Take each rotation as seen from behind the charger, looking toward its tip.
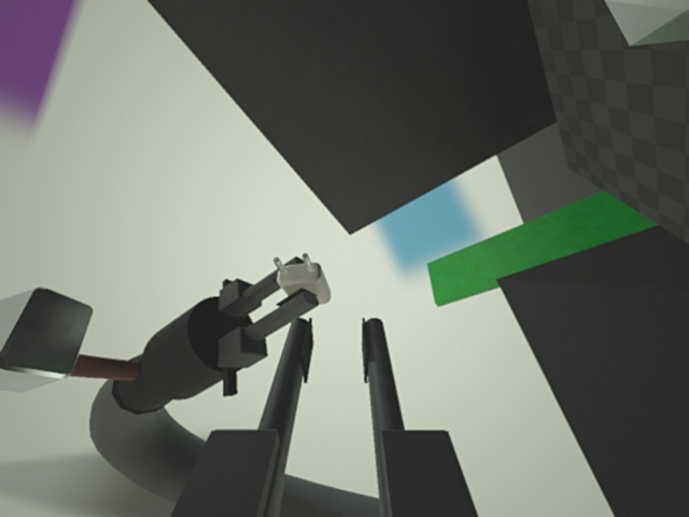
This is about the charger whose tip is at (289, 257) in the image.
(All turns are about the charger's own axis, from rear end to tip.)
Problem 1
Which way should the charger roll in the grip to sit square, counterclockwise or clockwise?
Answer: Clockwise
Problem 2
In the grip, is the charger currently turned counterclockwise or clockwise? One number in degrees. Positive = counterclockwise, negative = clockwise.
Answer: +14
